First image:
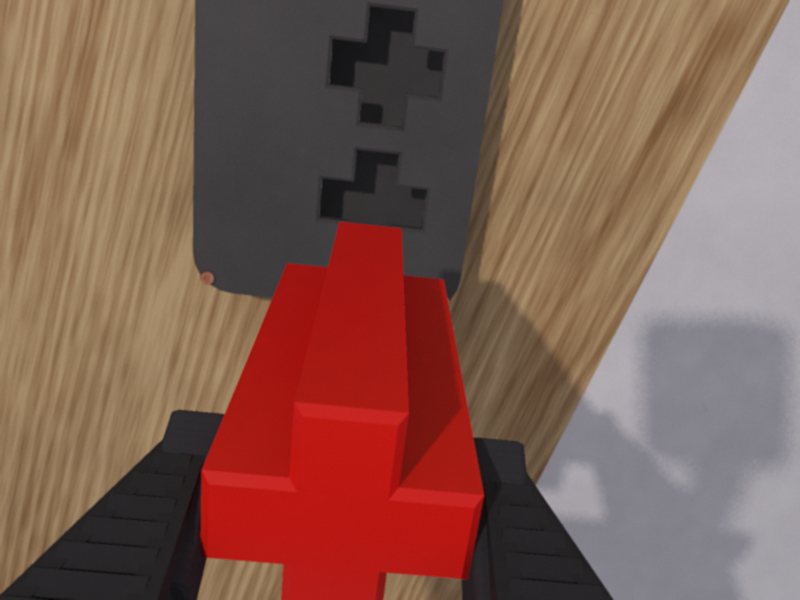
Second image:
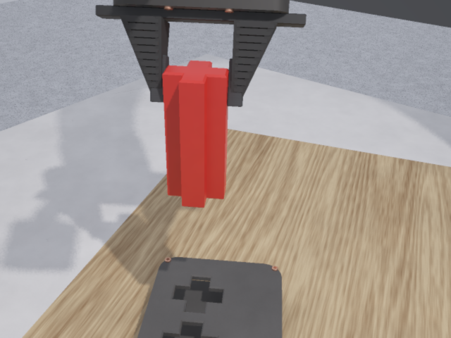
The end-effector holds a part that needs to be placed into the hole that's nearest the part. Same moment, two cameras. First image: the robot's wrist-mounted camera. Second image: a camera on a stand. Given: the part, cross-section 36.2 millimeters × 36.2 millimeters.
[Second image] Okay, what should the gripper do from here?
It's lined up and straight, so push it straight in.
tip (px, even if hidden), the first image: (363, 297)
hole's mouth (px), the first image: (372, 204)
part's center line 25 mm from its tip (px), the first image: (358, 343)
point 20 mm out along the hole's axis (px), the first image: (370, 220)
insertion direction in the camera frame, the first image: [-0.01, -0.37, 0.93]
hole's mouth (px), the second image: (198, 293)
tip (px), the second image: (197, 192)
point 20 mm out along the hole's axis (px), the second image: (197, 272)
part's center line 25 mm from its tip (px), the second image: (196, 158)
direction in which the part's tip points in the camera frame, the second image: [-0.02, 0.87, 0.50]
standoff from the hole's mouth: 88.9 mm
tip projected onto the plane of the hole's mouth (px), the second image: (198, 293)
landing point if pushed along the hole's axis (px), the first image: (372, 204)
